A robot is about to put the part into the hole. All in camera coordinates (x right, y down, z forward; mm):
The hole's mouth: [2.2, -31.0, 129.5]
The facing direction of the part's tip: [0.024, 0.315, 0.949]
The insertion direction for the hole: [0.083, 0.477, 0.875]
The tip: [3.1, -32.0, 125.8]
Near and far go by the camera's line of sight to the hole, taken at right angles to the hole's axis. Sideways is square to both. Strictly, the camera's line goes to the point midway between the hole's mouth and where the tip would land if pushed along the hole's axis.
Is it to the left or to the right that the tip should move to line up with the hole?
Left
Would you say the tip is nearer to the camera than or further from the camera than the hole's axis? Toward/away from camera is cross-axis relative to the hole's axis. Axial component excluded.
Nearer
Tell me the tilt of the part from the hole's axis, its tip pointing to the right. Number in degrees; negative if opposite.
-3
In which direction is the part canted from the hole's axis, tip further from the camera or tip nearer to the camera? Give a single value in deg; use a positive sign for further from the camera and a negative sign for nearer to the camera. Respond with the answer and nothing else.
10
